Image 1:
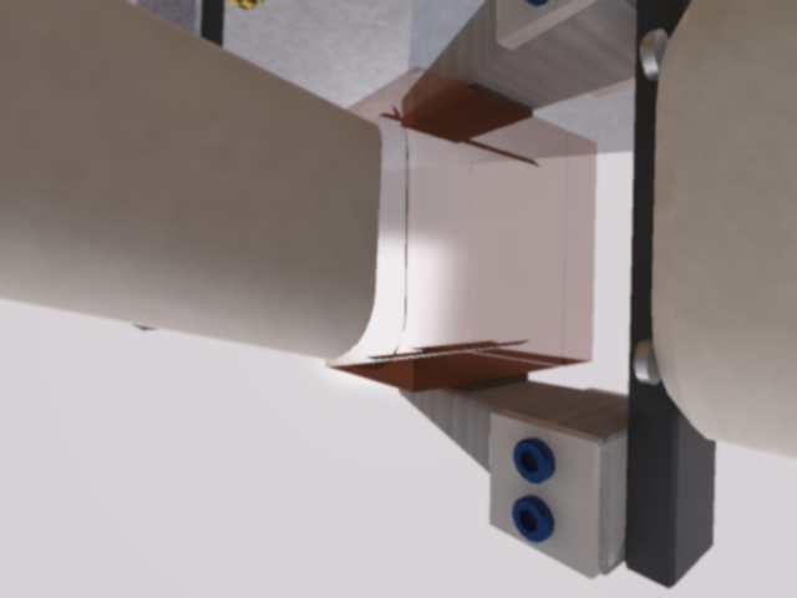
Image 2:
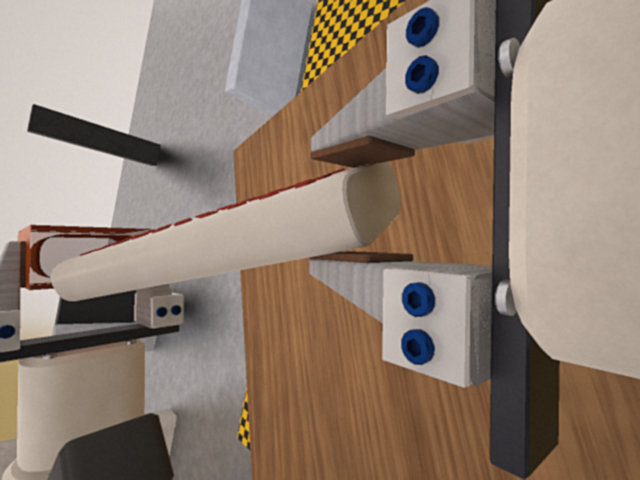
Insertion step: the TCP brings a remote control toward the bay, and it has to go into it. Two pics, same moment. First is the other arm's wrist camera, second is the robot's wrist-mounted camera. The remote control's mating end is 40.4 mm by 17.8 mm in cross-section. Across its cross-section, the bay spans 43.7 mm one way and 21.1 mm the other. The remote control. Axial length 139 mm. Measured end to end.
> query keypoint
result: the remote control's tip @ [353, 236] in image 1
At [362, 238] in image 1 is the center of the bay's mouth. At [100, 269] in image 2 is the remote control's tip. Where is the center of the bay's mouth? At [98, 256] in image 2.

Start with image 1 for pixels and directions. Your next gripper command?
Tilt the remote control's rear end 12° toward the bottom of the picture and 10° nearer to the camera, pivoting on its tip. Roll it 21° clockwise, as seen from its rear end. Shift the remote control 6.1 mm further from the camera. Then guide it straight in.
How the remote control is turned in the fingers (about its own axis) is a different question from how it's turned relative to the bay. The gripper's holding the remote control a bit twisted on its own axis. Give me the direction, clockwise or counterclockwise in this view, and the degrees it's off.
Counterclockwise, 19°
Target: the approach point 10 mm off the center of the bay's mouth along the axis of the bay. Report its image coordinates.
[312, 233]
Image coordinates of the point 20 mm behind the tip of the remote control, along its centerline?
[225, 192]
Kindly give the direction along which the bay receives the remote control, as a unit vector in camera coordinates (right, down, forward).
[0.79, 0.00, 0.62]
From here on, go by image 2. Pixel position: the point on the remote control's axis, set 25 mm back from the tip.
[130, 261]
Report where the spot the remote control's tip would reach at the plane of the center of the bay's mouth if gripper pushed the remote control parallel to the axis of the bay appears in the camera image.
[96, 269]
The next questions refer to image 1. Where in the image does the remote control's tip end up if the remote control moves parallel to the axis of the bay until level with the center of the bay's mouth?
[382, 239]
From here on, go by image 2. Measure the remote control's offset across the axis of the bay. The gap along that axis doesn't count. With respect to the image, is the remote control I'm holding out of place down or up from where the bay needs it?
down
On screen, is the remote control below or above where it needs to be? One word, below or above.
below
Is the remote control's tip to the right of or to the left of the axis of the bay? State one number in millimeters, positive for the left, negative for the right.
+0.5
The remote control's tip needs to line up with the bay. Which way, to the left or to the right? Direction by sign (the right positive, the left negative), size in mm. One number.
+0.5
